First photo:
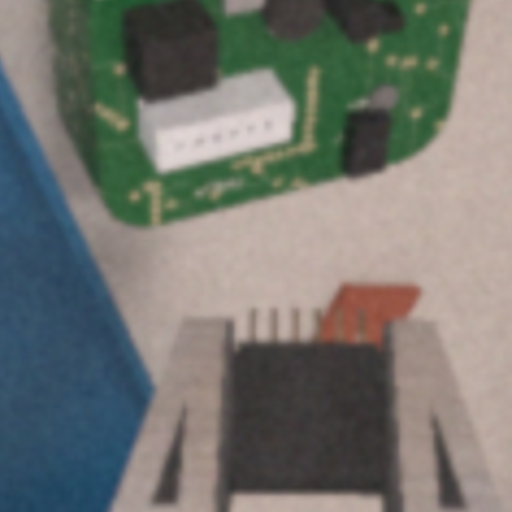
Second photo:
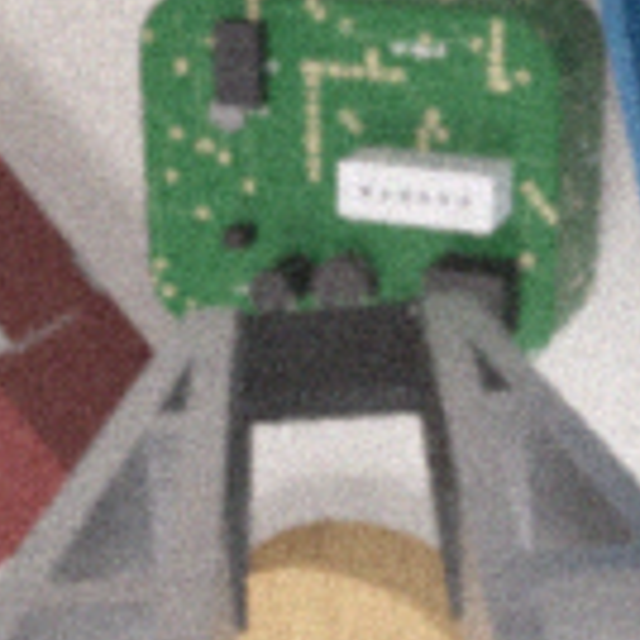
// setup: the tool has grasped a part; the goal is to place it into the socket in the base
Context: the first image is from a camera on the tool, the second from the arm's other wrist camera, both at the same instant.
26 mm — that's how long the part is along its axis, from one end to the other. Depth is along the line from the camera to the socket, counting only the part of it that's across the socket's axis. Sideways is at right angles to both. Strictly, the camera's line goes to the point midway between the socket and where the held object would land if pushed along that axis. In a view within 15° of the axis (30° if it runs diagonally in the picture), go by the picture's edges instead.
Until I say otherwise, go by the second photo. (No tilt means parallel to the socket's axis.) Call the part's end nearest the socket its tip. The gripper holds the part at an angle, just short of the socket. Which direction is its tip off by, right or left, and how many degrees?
Left, 25 degrees
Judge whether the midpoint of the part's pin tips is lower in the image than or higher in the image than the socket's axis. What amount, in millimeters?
lower, 1.4 mm
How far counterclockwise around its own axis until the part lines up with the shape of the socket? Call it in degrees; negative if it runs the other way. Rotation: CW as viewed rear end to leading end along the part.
-2
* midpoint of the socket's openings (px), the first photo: (225, 136)
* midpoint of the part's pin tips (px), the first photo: (307, 310)
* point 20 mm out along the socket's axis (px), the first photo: (286, 233)
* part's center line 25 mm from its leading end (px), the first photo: (307, 478)
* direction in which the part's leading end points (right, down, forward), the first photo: [0.01, -0.75, 0.67]
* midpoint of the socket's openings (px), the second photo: (414, 196)
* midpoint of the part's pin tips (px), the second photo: (328, 299)
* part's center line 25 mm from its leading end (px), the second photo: (334, 399)
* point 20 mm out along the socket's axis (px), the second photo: (349, 244)
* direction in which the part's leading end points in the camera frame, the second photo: [-0.06, -0.41, 0.91]
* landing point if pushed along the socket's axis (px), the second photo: (441, 210)
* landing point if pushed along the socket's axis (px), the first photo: (201, 134)
